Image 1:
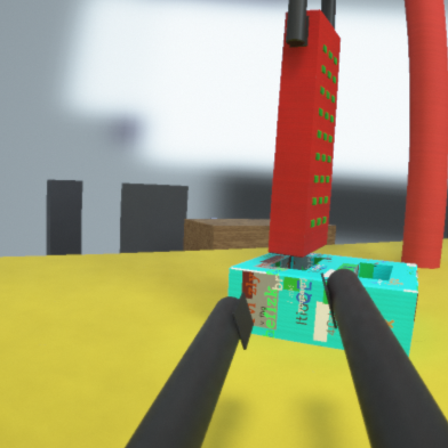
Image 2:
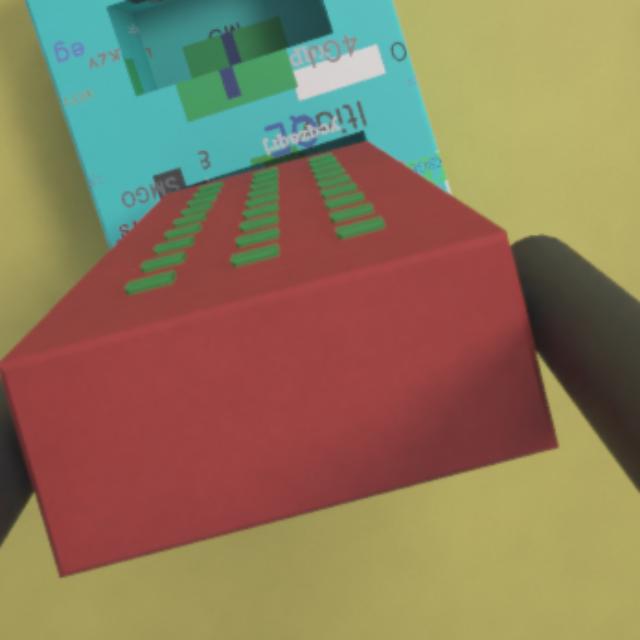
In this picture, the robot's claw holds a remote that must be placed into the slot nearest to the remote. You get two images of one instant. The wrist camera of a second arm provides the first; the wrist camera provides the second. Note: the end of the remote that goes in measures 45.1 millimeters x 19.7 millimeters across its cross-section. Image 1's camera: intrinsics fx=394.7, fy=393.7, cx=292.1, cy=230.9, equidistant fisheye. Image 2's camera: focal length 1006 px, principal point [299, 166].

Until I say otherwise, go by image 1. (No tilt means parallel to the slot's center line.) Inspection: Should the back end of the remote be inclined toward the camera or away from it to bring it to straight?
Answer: The back end should be inclined 2.6° away from the camera.
